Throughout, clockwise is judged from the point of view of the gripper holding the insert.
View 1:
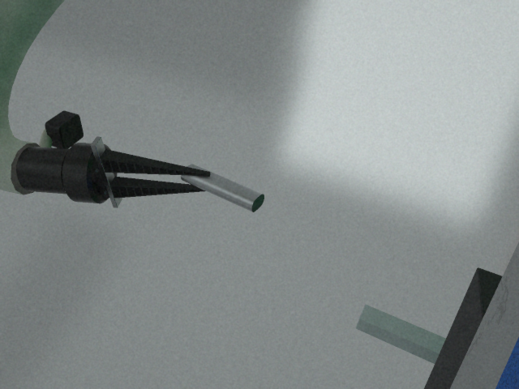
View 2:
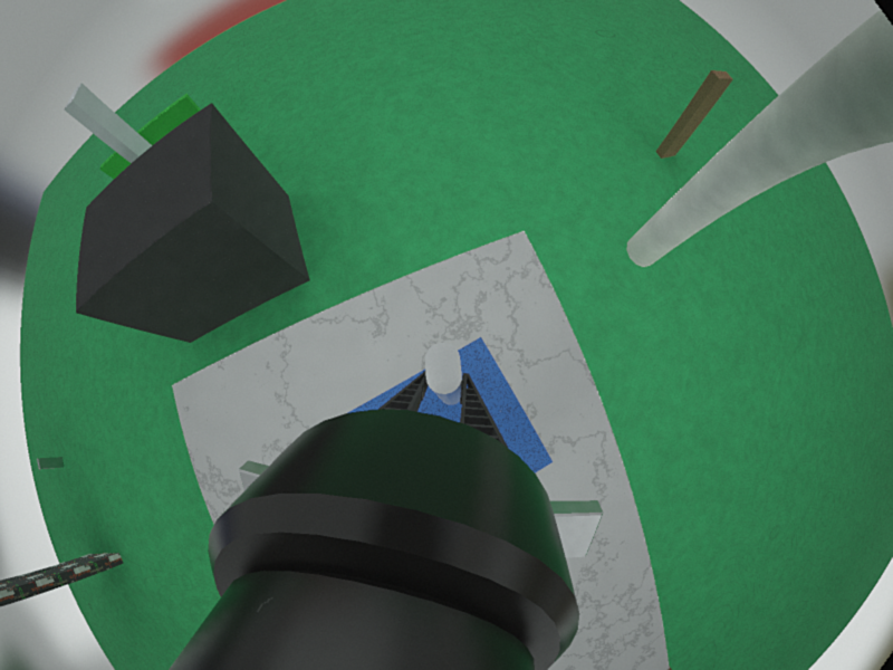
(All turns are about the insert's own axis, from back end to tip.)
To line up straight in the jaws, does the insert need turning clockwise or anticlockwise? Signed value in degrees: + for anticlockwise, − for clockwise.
-10
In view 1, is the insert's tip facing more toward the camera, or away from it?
Toward
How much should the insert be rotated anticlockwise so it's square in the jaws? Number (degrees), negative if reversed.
-10
